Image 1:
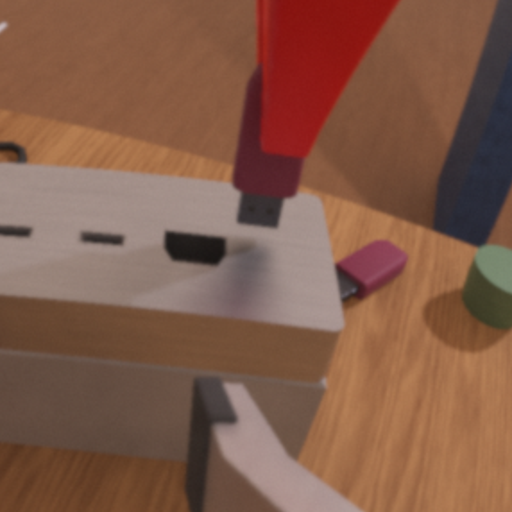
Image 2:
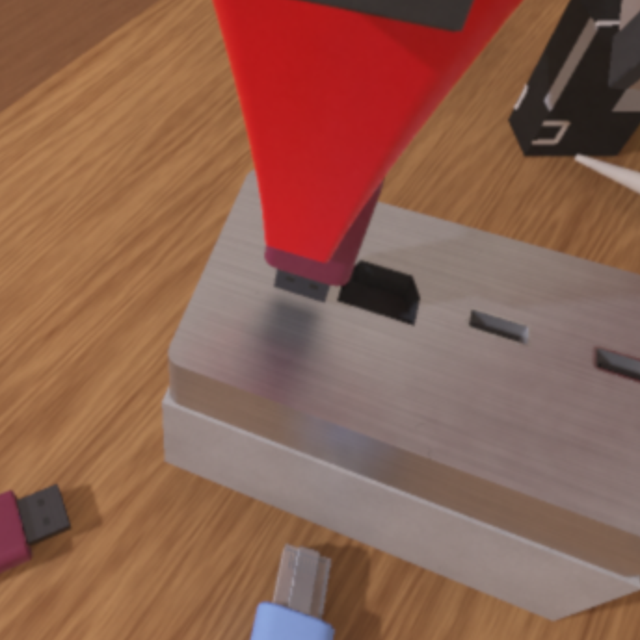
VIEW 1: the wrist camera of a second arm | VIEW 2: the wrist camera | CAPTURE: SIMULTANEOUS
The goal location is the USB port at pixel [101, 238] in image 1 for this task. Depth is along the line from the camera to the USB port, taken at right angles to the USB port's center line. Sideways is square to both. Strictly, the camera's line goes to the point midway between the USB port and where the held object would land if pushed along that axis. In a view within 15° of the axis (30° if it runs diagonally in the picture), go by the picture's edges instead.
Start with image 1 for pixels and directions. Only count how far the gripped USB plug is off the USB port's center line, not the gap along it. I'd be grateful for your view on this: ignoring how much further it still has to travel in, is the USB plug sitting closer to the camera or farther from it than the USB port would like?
farther
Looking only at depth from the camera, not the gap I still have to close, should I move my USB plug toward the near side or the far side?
Toward the near side.
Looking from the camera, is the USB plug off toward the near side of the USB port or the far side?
Far side
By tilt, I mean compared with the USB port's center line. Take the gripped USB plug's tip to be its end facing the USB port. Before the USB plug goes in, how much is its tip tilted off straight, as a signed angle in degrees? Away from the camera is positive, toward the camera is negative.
-3.3°
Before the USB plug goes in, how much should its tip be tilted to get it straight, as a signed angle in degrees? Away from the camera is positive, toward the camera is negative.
+3.3°
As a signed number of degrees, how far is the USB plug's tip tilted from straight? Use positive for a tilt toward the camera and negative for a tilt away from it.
+3.3°
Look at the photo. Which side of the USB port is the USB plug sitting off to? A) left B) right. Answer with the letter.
B
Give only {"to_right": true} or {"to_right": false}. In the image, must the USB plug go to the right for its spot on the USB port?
{"to_right": false}
